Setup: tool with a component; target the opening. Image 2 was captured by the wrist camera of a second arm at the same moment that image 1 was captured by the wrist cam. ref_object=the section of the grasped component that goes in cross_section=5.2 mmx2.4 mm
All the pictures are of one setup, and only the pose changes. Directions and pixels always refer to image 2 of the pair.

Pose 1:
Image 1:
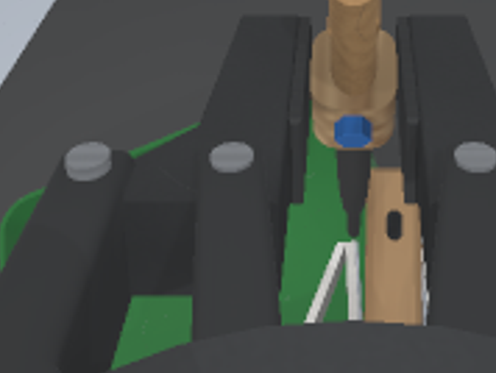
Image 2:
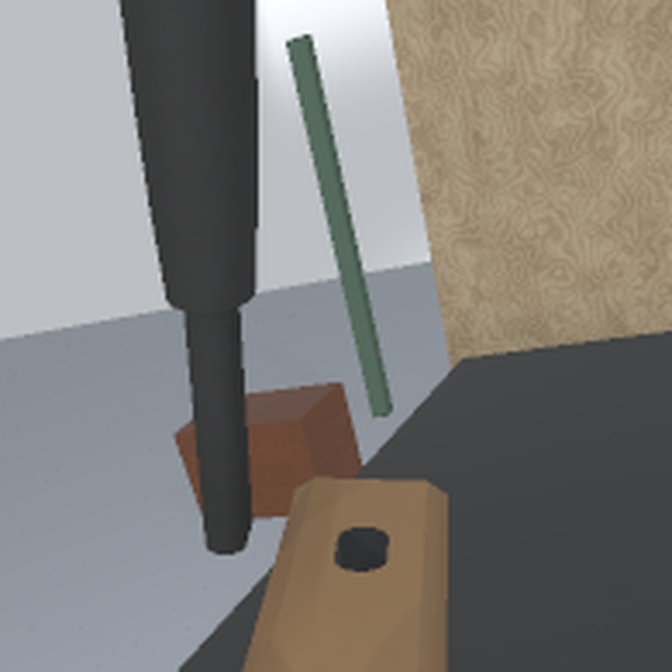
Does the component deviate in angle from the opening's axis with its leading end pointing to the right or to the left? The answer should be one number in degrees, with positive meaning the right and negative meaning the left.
0.0

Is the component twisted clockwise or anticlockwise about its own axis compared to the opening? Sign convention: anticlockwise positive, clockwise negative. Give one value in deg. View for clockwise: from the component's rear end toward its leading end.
1.1

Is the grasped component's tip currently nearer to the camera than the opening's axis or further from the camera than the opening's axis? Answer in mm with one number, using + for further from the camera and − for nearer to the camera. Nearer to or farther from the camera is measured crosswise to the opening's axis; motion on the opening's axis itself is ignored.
1

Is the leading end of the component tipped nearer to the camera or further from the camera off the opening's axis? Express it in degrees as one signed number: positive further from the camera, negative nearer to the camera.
0.0

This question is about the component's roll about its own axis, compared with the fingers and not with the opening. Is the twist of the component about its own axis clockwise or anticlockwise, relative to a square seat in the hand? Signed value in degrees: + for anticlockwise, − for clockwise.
-0.6

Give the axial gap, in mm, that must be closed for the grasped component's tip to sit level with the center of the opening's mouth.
1 mm

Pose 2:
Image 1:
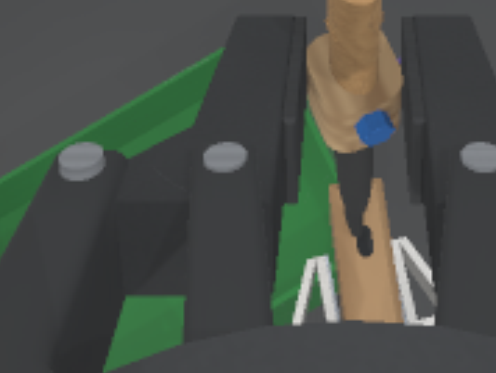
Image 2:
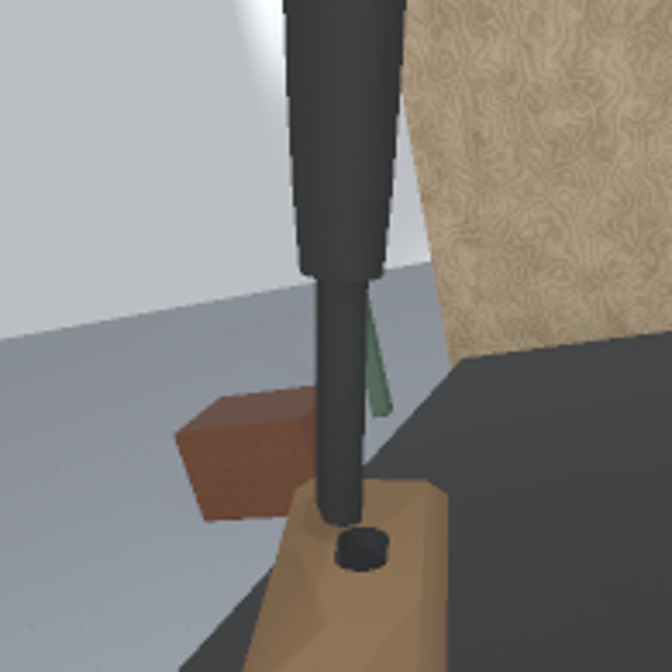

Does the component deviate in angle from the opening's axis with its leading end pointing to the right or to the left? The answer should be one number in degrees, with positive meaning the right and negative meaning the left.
-0.6

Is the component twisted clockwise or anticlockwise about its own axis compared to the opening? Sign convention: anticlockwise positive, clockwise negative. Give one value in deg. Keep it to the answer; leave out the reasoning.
14.3

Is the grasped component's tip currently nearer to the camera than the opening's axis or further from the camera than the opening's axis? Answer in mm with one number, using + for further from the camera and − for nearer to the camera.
3

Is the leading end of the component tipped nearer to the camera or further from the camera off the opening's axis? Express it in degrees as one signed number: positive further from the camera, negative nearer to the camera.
-5.7

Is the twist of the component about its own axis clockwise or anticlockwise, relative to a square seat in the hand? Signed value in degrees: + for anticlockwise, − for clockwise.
22.2

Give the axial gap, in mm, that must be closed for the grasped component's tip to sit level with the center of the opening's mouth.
1 mm

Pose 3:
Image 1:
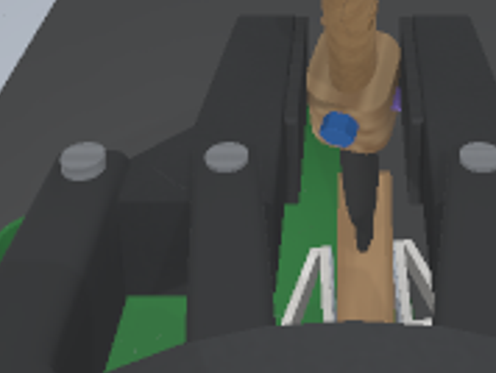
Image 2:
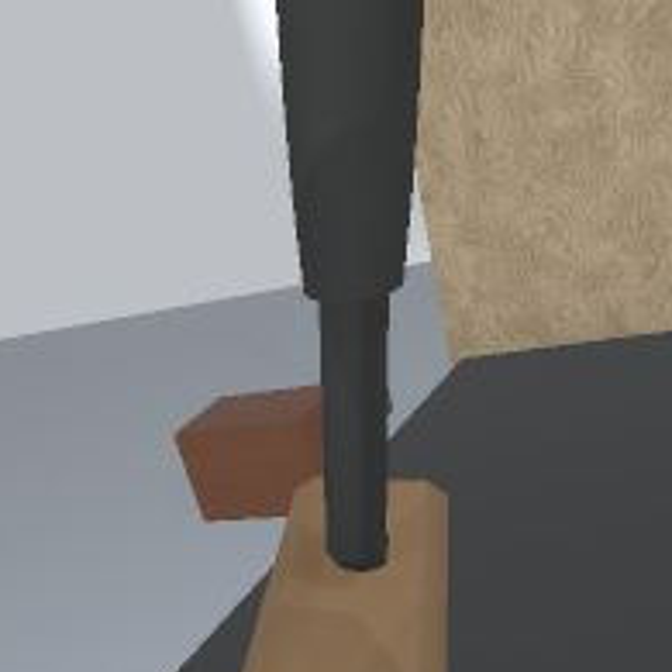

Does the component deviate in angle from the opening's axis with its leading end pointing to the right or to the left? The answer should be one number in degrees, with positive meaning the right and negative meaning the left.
1.1

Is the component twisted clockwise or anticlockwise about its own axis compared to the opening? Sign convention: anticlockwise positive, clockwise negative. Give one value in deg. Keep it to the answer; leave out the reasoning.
-16.0

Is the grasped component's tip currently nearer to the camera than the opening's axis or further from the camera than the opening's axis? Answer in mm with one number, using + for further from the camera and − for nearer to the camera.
-3

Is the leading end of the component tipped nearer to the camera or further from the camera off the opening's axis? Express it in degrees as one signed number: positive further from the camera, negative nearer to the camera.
-1.7

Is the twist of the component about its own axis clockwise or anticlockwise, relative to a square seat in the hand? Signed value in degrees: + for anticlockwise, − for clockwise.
-16.0

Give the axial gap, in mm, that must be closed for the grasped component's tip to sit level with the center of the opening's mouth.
2 mm

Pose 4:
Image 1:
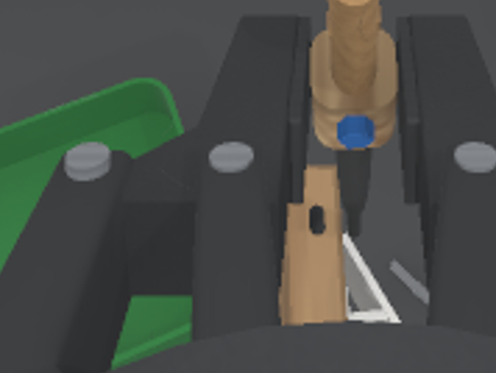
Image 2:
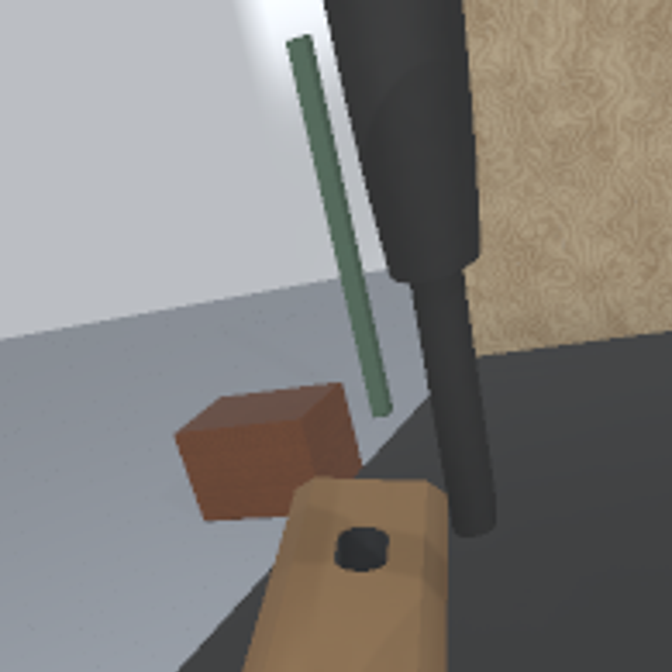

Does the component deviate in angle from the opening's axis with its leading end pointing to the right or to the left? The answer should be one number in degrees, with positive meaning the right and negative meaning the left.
13.3

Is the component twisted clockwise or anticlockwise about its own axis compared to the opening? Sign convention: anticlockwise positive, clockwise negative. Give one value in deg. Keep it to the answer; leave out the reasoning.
-1.8

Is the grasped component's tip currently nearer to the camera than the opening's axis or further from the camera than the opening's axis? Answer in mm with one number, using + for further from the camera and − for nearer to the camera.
-2

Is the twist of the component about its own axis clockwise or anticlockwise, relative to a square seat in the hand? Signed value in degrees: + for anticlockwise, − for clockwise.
2.3

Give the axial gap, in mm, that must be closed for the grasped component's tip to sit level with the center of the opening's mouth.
3 mm

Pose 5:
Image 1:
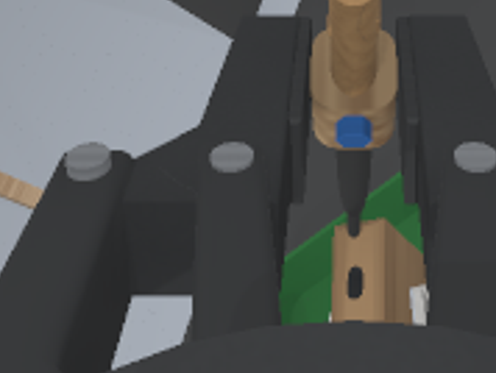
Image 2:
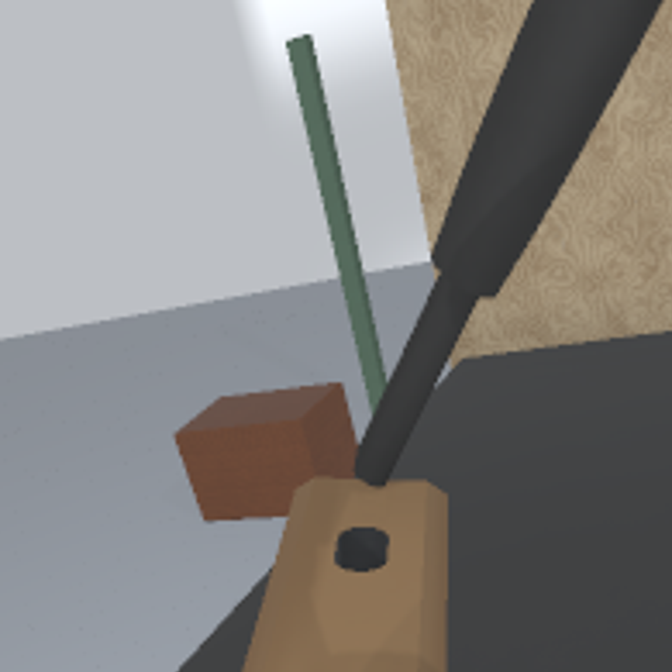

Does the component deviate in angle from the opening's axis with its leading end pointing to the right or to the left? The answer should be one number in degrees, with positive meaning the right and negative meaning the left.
-24.1

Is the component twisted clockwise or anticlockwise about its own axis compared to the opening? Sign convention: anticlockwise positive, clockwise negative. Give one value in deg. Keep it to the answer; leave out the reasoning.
0.7

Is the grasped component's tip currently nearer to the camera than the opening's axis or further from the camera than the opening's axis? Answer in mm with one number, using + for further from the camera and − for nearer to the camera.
10

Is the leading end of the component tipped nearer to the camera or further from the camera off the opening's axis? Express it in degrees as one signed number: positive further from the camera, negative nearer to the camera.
2.5

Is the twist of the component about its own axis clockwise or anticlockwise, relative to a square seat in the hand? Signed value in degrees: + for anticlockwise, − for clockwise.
0.0

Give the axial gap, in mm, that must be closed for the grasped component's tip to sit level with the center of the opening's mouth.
1 mm
